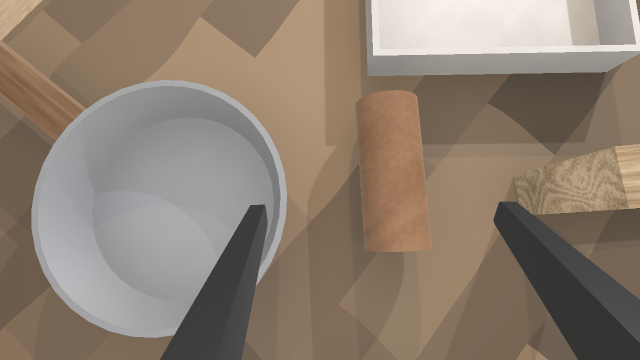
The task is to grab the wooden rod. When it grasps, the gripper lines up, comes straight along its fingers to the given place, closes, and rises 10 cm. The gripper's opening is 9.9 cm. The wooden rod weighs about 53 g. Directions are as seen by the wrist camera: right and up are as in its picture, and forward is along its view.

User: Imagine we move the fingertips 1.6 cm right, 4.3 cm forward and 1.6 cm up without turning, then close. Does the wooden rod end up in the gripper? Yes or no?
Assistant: Yes

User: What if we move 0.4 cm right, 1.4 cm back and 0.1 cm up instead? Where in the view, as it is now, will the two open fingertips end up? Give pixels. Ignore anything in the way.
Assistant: (271, 215) and (527, 212)

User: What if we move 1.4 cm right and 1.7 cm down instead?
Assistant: (299, 252) and (529, 249)

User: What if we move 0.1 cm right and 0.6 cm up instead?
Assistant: (268, 199) and (497, 196)

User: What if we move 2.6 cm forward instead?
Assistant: (274, 208) and (468, 205)

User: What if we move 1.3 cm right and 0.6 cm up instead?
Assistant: (295, 199) and (525, 196)

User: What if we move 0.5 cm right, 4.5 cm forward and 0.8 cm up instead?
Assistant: (287, 191) and (460, 188)
